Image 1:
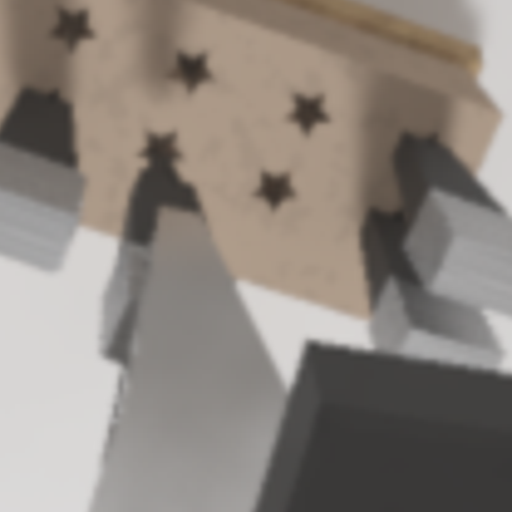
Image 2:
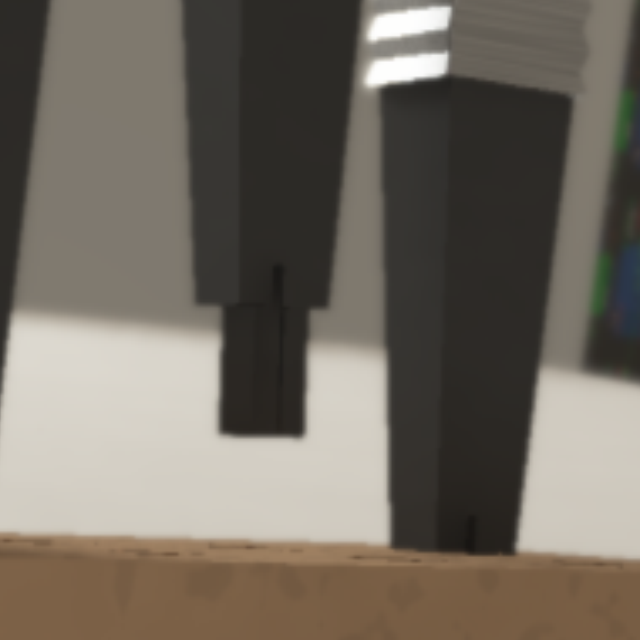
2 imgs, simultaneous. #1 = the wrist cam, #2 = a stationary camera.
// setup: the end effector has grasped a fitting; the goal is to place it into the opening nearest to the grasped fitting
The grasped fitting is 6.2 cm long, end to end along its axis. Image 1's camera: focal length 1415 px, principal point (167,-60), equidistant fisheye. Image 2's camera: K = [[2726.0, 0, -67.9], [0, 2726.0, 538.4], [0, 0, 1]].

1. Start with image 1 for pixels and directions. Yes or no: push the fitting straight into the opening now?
Yes. It's lined up and straight, so guide it straight in.
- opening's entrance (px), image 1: (160,149)
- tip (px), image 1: (160,167)
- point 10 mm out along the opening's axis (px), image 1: (160,170)
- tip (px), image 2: (257,437)
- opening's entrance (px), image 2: (254,547)
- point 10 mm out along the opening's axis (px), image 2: (261,413)
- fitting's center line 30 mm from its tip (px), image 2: (270,32)
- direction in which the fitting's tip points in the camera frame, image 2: [-0.03, 1.00, 0.04]
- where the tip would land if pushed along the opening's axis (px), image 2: (251,547)
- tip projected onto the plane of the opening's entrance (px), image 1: (160,150)
